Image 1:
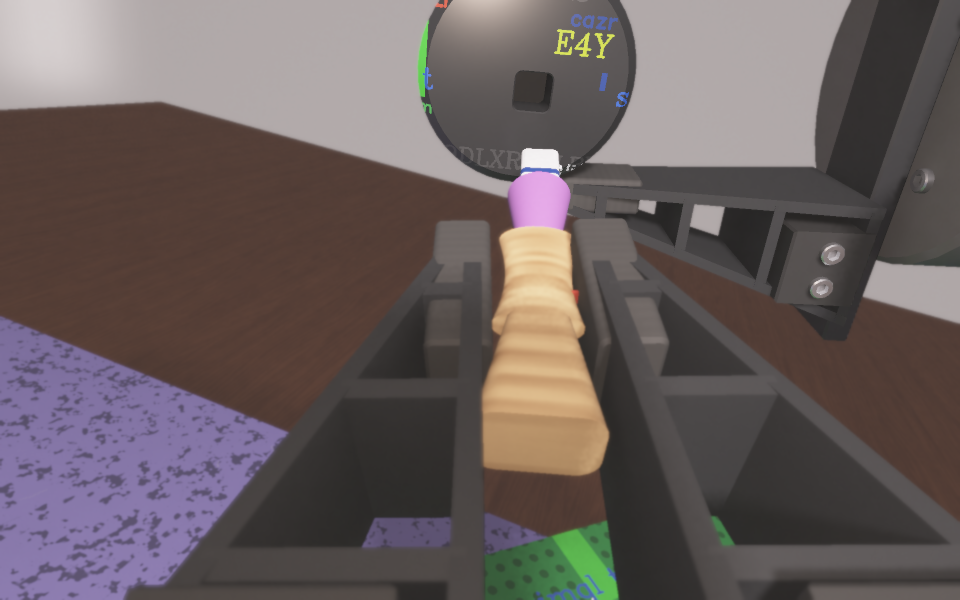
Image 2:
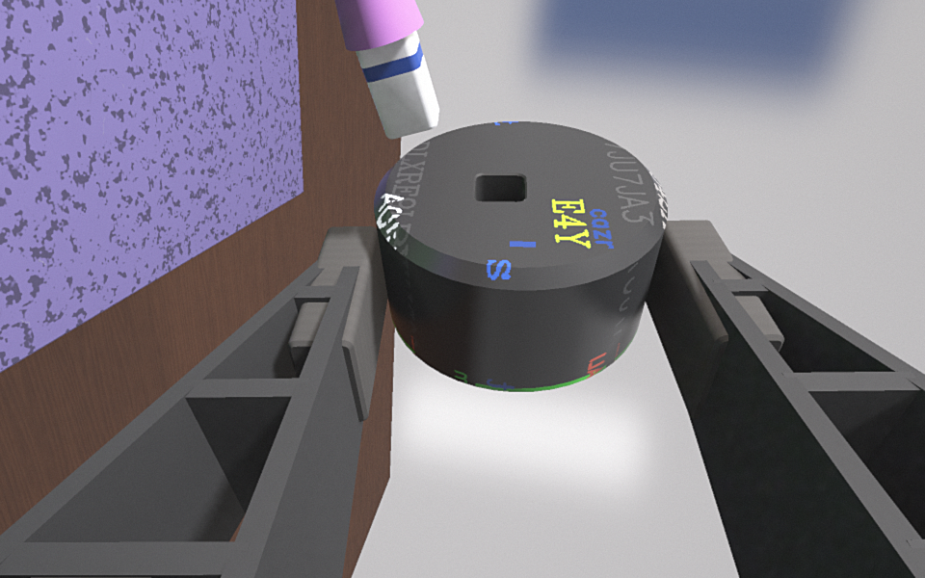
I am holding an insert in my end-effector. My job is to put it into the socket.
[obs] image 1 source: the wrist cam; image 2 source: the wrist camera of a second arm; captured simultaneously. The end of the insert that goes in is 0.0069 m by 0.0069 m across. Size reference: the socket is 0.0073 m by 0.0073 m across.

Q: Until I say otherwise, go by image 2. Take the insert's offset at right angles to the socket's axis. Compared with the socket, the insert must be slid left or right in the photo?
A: Right
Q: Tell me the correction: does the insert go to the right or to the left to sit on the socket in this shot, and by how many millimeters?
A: To the right, 12 millimeters
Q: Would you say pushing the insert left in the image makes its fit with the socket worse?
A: Yes
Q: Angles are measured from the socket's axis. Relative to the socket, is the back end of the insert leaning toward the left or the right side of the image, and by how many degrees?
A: Toward the left side, 13 degrees
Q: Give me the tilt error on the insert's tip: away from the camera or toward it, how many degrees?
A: Toward the camera, 5°
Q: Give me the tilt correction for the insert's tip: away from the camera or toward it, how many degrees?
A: Away from the camera, 5°
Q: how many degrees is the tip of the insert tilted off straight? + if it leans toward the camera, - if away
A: +5°
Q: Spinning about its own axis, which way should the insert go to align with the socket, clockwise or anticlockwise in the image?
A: It should go clockwise.
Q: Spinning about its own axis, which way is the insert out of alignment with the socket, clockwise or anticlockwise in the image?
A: It's out anticlockwise.
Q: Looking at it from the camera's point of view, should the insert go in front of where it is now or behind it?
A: behind
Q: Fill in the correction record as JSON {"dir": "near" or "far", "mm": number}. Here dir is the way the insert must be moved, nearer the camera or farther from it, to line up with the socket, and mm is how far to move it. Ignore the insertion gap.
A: {"dir": "far", "mm": 1}
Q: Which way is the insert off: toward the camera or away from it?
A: Toward the camera, 1 mm.
